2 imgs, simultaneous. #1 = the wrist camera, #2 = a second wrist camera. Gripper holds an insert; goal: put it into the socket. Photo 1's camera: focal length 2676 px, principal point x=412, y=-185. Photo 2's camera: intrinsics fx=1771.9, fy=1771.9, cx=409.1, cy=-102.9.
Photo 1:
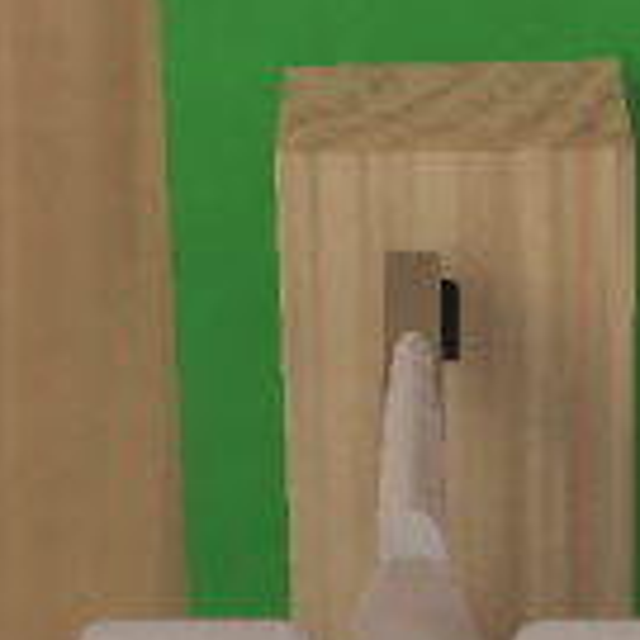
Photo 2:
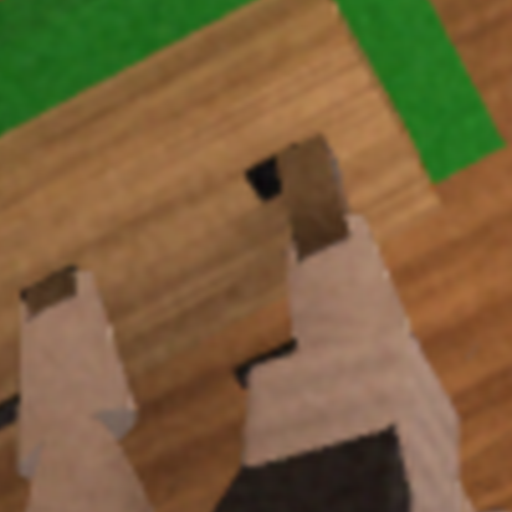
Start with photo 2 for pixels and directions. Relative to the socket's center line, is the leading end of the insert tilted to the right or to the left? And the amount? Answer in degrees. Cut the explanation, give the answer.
4 deg right
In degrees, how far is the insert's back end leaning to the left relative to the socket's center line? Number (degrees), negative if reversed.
4
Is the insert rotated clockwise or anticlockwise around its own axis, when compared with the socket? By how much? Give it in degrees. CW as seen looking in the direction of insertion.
1 deg clockwise
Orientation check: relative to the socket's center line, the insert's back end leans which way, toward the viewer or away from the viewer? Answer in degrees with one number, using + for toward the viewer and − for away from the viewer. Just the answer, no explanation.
-1
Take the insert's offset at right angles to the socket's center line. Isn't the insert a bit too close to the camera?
Yes
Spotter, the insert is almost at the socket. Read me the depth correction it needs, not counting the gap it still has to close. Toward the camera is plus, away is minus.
-1.0 mm
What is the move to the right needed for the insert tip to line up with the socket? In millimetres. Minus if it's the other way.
-2.3
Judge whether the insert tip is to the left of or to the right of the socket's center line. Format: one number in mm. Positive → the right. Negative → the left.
2.3
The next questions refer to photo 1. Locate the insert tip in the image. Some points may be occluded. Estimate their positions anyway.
x=412, y=284
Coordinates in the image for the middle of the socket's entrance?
x=425, y=321
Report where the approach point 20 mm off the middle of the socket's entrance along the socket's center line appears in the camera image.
x=427, y=526
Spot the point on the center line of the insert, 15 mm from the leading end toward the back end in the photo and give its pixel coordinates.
x=412, y=447
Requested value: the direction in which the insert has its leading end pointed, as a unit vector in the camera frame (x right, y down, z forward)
[0.00, -0.35, 0.94]
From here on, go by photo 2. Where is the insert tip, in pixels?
x=305, y=156
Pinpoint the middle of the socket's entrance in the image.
x=279, y=173
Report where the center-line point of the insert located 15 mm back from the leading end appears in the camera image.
x=336, y=281
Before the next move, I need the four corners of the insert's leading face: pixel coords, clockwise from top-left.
x=273, y=154, x=322, y=131, x=336, y=157, x=289, y=180
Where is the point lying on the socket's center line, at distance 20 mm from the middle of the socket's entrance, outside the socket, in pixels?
x=336, y=339
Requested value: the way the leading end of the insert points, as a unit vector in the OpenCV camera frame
[-0.20, -0.46, 0.87]
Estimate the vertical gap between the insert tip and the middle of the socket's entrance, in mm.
0.5
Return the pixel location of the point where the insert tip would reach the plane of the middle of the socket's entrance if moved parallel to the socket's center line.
x=304, y=152
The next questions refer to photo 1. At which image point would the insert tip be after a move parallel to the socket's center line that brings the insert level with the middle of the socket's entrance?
x=412, y=279
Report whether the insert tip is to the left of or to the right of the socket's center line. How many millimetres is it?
0.7 mm left
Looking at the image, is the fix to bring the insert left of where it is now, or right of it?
The fix is to bring it right.
